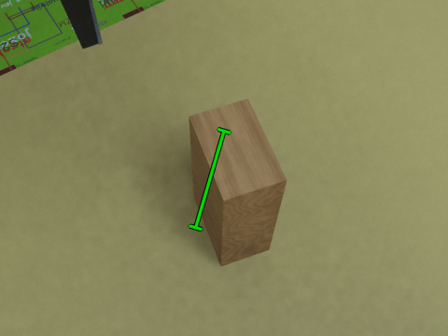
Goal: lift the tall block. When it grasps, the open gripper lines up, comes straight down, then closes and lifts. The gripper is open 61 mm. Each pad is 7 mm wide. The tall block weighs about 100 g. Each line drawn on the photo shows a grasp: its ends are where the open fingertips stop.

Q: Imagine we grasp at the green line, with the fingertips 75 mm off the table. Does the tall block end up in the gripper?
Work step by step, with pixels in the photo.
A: Open fingertips: (195, 227) and (224, 131)
Way in: a finger hits the tall block at (219, 107).
Answer: No
